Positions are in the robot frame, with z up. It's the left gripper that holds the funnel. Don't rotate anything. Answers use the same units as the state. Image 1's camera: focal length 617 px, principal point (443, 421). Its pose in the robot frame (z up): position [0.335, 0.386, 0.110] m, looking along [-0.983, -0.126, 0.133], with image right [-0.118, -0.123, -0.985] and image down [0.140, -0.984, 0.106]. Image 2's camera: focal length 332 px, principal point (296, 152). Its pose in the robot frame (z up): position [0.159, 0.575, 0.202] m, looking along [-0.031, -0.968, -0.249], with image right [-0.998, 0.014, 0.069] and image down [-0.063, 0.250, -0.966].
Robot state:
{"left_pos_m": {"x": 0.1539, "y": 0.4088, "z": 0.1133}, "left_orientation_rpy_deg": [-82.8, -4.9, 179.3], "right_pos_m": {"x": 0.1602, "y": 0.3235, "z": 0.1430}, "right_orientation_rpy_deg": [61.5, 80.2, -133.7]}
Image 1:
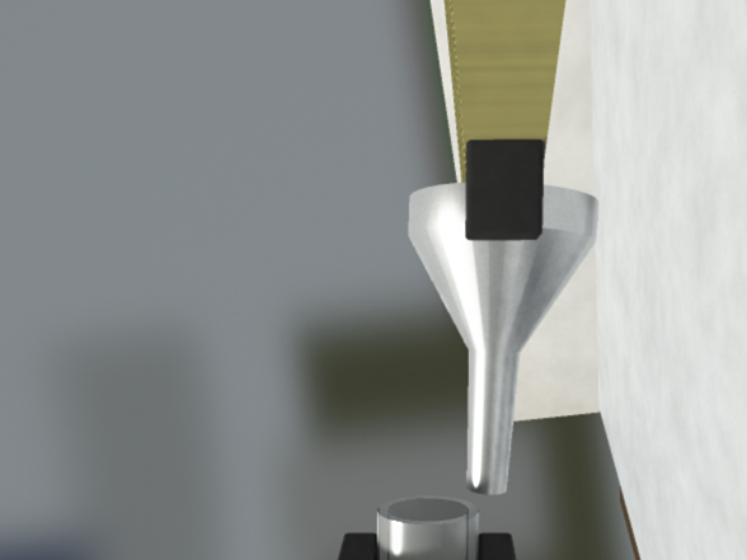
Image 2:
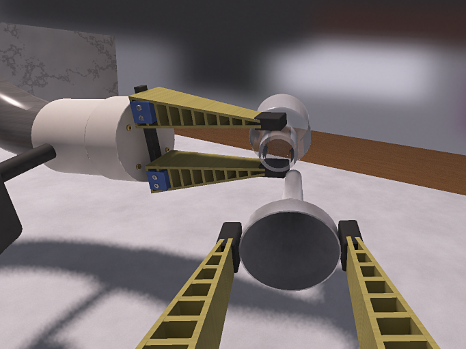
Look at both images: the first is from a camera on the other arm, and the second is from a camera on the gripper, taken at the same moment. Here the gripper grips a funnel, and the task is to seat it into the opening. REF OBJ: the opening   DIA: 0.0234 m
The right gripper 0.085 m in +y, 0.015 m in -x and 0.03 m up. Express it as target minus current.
{"x": -0.0150, "y": 0.0850, "z": 0.0300}
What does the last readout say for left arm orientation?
[-82.8, -4.9, 179.3]
